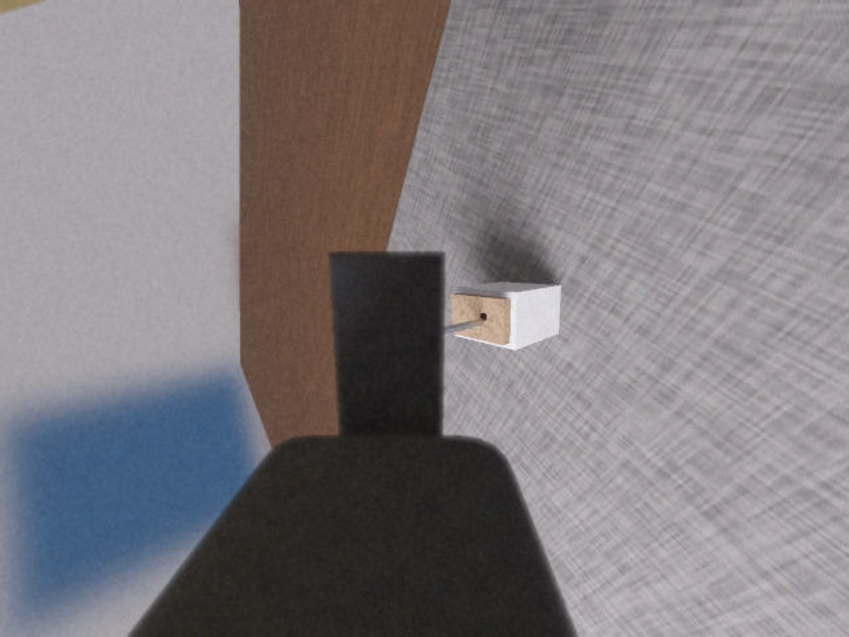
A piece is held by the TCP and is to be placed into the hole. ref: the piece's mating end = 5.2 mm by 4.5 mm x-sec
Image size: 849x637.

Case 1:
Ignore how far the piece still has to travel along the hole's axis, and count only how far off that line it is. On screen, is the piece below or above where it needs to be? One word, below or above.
below
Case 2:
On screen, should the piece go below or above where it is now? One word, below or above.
above
